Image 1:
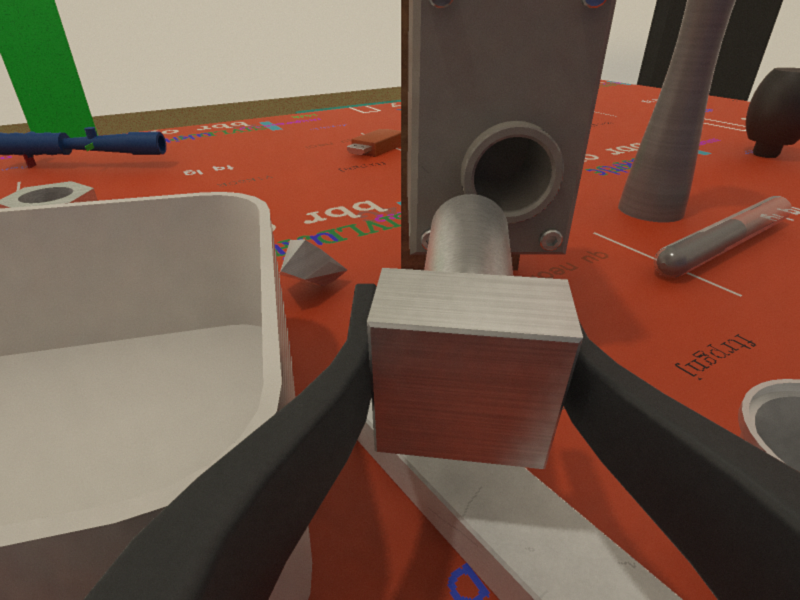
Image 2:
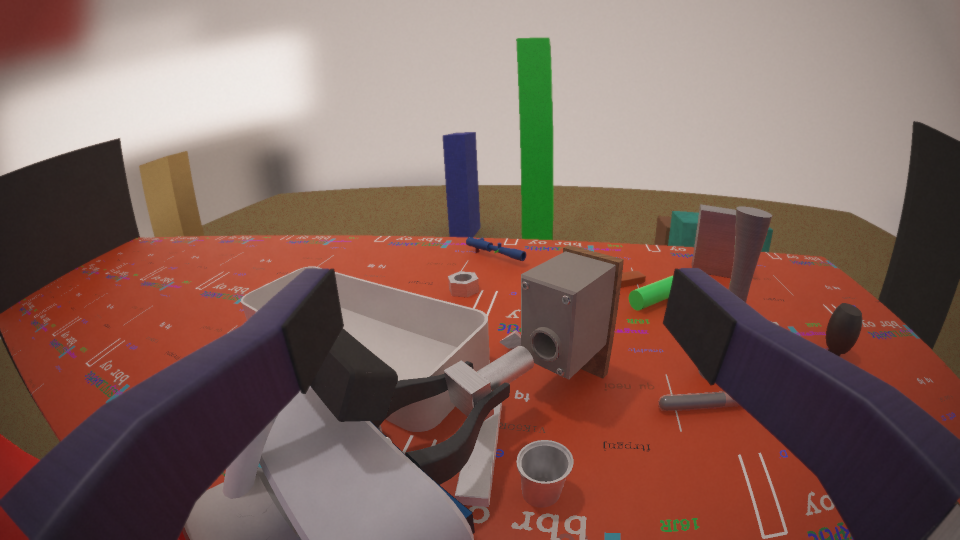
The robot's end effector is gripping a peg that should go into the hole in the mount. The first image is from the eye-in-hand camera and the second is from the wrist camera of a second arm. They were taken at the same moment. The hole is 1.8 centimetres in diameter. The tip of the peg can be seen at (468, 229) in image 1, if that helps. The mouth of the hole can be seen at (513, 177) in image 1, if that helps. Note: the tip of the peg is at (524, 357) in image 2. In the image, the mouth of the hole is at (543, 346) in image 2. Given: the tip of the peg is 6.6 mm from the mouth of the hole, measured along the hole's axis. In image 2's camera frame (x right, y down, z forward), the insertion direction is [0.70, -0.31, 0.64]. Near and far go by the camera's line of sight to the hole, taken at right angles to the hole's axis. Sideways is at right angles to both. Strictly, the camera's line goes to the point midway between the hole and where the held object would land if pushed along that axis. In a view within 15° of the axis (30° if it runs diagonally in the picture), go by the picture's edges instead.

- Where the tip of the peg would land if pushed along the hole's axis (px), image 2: (530, 352)
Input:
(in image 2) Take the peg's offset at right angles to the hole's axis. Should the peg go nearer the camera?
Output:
Yes
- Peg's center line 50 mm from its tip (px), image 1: (464, 389)
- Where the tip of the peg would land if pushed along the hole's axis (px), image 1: (465, 218)
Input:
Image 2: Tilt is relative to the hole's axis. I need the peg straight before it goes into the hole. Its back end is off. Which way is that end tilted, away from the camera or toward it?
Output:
Away from the camera.
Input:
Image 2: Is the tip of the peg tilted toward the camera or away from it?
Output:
toward
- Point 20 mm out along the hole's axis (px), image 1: (533, 209)
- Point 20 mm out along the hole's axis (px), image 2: (524, 360)
